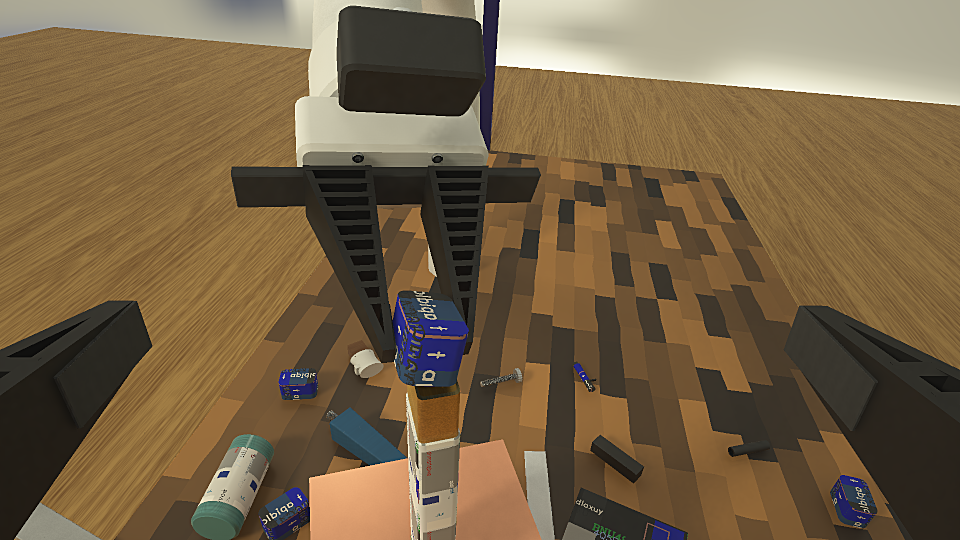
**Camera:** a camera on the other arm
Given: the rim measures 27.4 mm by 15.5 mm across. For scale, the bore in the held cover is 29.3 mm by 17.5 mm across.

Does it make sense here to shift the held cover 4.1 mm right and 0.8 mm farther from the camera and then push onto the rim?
Not yet. Swing the held cover's top 11° left and 13° closer to the camera, pivoting on its bottom. Then make that move, and guide it straight on.
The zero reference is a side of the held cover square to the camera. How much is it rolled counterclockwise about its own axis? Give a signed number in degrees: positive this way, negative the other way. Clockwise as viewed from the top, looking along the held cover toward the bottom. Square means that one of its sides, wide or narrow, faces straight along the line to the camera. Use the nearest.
18
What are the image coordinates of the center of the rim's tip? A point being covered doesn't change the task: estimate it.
(432, 370)
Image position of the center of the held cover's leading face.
(420, 361)
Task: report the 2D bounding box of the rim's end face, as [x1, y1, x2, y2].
[405, 343, 461, 401]
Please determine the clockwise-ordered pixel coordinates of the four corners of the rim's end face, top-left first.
(405, 349), (444, 343), (461, 393), (418, 401)
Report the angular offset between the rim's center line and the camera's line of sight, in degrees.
46
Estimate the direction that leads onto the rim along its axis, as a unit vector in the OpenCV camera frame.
[-0.05, 0.83, 0.55]
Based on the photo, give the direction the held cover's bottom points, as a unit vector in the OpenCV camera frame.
[-0.23, 0.92, 0.33]
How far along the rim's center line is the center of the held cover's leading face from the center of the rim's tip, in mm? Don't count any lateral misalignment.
5.5 mm
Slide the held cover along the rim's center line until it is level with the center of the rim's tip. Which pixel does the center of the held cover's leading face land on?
(421, 372)
